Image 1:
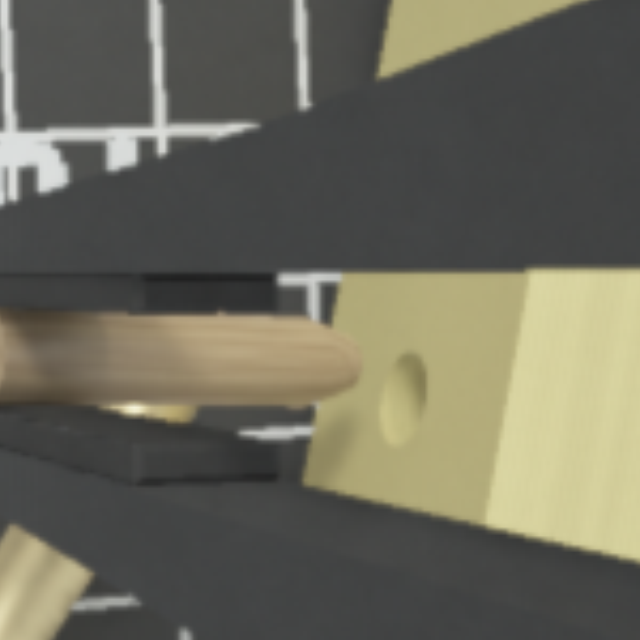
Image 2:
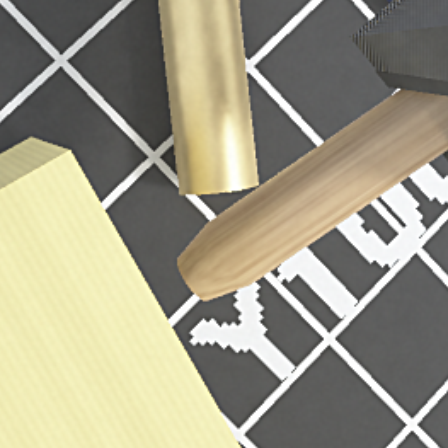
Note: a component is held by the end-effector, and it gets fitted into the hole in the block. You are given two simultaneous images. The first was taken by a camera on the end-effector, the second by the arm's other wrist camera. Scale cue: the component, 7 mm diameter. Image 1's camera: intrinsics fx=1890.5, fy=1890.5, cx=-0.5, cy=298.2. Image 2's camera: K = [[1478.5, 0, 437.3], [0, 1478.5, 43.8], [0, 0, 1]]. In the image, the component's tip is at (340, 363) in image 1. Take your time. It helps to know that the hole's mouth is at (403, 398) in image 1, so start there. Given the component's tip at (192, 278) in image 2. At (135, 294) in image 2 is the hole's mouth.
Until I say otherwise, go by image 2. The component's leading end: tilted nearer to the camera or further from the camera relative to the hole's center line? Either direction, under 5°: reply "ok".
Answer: further

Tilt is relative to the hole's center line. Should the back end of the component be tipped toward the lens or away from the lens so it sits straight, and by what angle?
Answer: Away from the lens, 24°

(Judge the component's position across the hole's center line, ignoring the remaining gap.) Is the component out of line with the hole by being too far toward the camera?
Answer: No

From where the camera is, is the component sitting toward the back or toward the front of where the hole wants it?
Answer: back

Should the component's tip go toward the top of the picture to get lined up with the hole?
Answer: yes

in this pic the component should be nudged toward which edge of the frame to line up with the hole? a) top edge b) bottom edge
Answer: a

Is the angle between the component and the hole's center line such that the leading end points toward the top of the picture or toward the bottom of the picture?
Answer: down
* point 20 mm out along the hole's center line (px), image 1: (173, 353)
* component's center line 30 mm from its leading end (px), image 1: (48, 355)
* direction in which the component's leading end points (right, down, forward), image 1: [0.80, 0.04, 0.59]
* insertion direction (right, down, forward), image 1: [0.95, 0.19, 0.24]
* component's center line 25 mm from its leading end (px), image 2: (413, 126)
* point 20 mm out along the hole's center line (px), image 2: (321, 181)
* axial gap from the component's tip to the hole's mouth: 5.3 mm
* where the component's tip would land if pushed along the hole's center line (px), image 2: (143, 309)
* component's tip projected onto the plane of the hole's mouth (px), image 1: (398, 375)
